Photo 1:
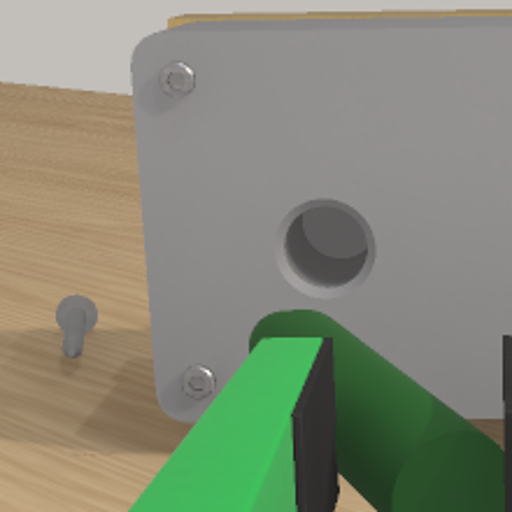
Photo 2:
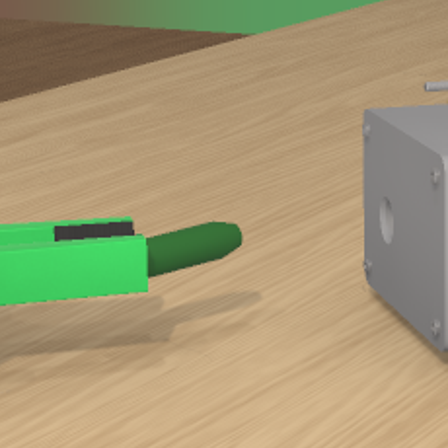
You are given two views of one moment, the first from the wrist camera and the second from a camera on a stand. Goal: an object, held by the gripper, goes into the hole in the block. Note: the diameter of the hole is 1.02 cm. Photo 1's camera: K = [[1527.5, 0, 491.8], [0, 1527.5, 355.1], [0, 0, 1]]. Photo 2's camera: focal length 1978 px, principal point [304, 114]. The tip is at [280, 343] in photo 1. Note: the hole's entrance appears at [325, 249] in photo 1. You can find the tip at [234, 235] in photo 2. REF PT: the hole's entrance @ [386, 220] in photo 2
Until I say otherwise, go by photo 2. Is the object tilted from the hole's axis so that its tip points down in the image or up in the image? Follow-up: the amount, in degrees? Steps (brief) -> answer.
Tip at [234, 235]
20 mm back along its center line: [170, 252]
If it were straight, that would be at [156, 241]
The difference has a component of 11.6 px down in the image
At about 4.01 px/mm, that's 11.6 / 4.01 = 2.9 mm
Its back end leans asin(2.9 / 20) = 8° that way, so its tip points up in the image
Answer: up, 8 degrees

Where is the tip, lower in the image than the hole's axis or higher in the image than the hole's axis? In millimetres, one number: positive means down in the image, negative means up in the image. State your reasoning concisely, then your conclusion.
Tip at [234, 235], hole at [386, 220]
Gap along the axis ≈ 40.2 mm
Pushed straight in, it lands at [386, 223]
Its miss has a component of 3.8 px down in the image
Scale that way ≈ 3.87 px/mm
Offset = 3.8 / 3.87 = 1.0 mm
Answer: +1.0

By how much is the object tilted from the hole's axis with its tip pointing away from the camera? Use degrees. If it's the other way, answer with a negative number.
+24
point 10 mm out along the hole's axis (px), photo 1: [315, 266]
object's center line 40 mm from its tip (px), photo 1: [447, 488]
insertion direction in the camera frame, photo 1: [0.00, -0.27, 0.96]
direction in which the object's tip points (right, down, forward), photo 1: [-0.43, -0.27, 0.86]
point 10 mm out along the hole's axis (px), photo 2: [349, 222]
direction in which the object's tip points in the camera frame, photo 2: [0.77, -0.17, 0.61]
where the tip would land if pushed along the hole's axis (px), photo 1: [325, 257]
